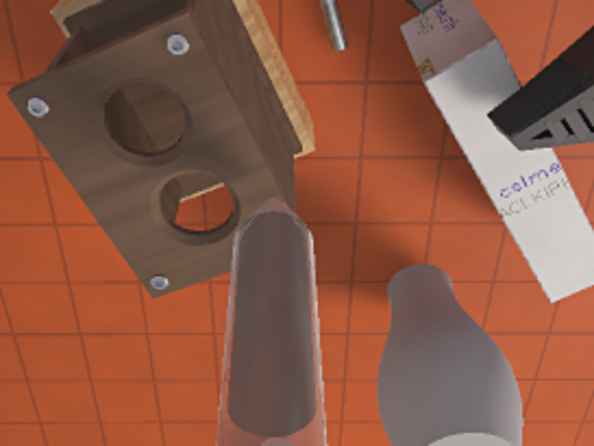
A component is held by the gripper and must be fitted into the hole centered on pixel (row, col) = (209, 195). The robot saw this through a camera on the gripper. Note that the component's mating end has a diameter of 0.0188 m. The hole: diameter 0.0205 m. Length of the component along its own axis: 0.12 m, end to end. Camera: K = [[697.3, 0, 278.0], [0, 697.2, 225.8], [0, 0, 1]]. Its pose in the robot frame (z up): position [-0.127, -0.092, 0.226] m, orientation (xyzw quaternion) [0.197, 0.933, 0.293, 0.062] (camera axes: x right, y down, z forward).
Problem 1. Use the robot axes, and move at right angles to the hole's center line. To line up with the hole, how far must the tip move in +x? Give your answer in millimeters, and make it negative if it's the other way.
22.1
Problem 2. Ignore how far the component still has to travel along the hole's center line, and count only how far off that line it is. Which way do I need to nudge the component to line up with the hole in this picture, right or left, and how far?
Left, 20.4 mm
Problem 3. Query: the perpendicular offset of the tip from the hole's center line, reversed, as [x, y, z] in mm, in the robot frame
[22.1, -2.8, 0.0]
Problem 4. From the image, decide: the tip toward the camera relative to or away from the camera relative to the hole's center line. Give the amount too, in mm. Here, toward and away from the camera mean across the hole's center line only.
8.8 mm toward
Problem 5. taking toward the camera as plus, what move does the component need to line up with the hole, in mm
-8.8 mm
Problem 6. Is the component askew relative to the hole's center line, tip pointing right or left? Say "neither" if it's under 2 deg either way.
neither
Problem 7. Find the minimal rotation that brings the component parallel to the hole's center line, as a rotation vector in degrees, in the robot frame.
[0, 0, 0]
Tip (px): (273, 205)
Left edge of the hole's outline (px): (157, 205)
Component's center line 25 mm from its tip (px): (273, 265)
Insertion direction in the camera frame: [0.00, -0.57, 0.82]
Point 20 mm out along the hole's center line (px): (187, 253)
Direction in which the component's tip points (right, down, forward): [0.00, -0.57, 0.82]
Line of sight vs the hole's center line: 34 deg
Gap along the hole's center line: 7.9 mm
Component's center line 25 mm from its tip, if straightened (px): (273, 265)
